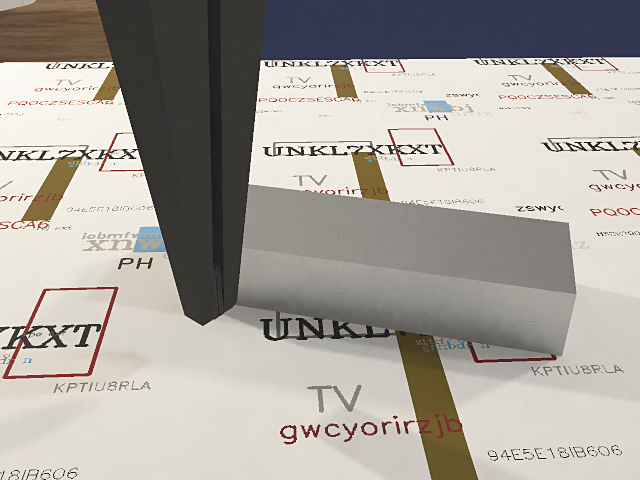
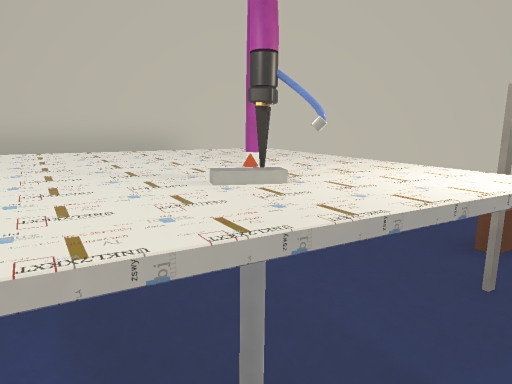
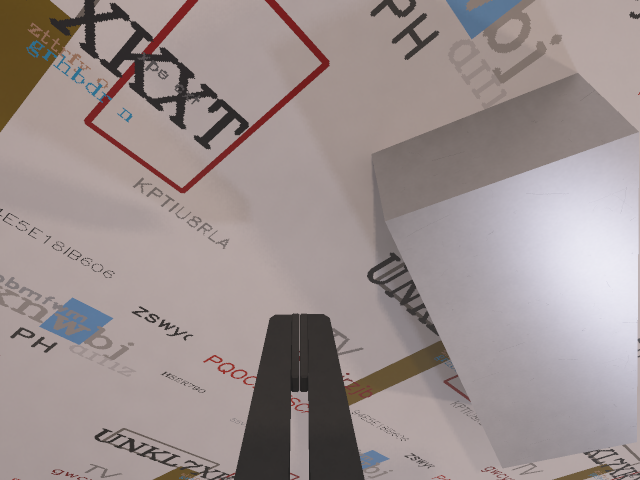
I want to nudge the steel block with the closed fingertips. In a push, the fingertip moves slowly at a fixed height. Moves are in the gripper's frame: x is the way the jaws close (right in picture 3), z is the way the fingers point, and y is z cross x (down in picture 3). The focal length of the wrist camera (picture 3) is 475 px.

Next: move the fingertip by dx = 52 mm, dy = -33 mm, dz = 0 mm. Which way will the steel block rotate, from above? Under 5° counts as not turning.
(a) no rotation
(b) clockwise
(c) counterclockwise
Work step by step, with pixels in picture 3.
The push goes from (299, 321) to (526, 231).
In picture 3, it goes mostly right.
The center of mass is at (529, 325). Projected to the push's height, it's at (539, 348).
The push's line passes above the center of mass.
Pushing right, above the center of mass, turns it clockwise.
Answer: b
